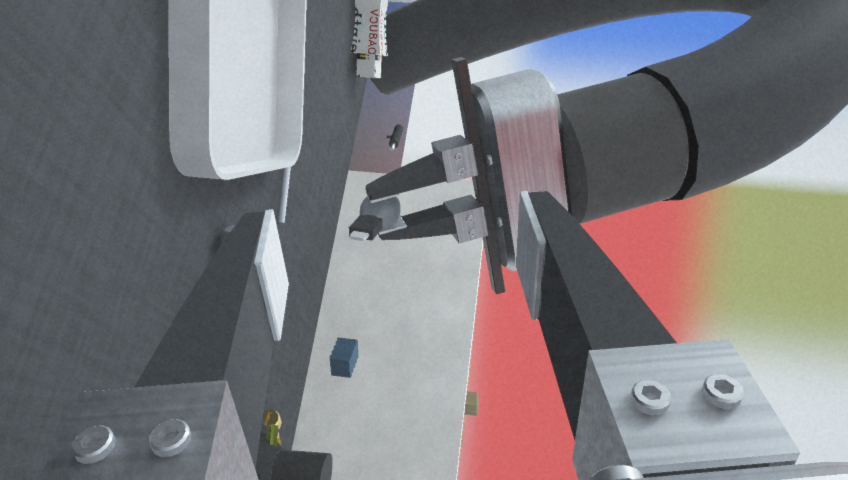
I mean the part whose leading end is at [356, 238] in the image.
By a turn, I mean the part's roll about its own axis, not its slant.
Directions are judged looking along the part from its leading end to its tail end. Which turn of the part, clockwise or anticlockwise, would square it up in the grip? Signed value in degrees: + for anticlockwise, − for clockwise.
13
